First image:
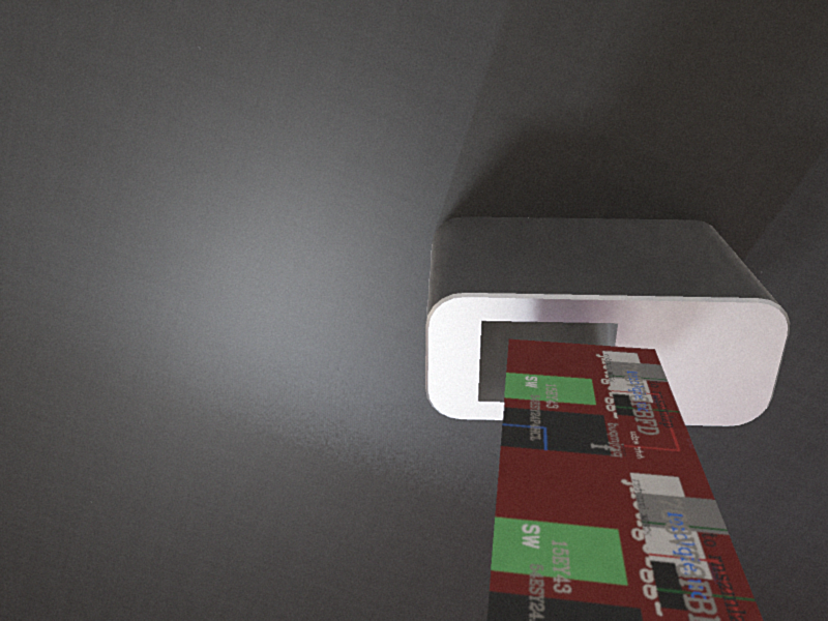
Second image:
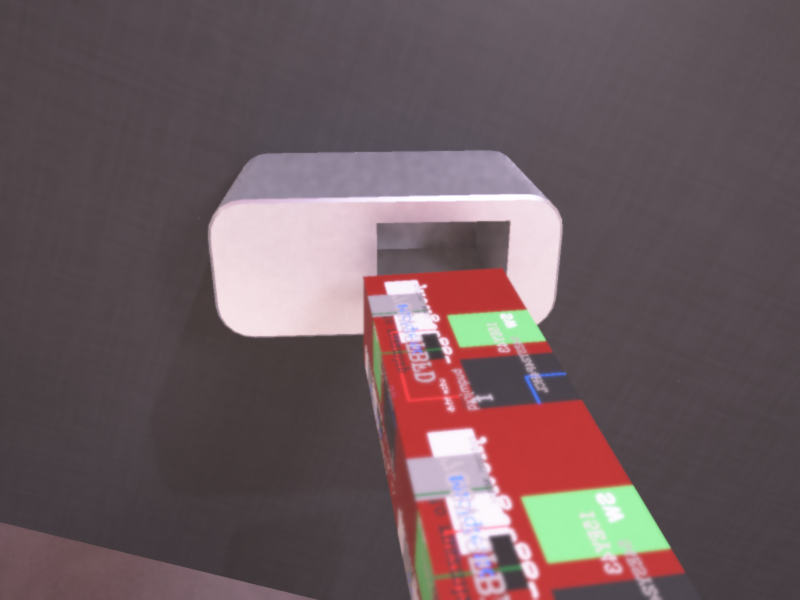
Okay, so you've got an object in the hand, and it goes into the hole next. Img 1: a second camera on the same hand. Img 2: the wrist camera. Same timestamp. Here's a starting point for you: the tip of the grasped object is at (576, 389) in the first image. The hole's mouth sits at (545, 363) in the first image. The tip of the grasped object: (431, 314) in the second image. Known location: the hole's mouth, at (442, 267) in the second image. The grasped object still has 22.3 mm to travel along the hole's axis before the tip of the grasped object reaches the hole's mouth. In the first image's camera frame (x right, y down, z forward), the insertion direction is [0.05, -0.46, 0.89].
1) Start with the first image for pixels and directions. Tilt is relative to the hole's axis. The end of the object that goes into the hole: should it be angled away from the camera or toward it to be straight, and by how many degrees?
Toward the camera, 9°
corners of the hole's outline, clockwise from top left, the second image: (376, 223), (510, 220), (504, 308), (377, 311)

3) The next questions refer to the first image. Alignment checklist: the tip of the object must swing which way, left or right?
left

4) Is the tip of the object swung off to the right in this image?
Yes.
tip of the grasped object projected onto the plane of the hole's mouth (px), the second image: (424, 284)
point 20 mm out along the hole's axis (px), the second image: (451, 292)

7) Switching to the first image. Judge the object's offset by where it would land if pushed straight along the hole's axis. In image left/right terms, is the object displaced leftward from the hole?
No

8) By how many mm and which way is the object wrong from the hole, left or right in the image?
7 mm right
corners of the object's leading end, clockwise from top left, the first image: (508, 338), (655, 349), (642, 439), (503, 427)
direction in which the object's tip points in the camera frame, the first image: [0.15, -0.34, 0.93]
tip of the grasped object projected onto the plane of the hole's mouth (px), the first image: (565, 348)
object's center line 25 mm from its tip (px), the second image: (451, 367)
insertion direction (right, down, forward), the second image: [-0.05, -0.40, 0.92]
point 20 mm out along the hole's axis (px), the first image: (553, 401)

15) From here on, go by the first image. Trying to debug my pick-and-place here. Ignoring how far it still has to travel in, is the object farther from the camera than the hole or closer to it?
Closer

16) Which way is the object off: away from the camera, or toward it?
toward

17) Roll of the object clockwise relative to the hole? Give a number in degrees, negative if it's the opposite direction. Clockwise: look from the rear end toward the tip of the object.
0
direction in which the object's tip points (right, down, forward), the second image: [-0.15, -0.51, 0.85]
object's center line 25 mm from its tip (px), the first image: (582, 435)
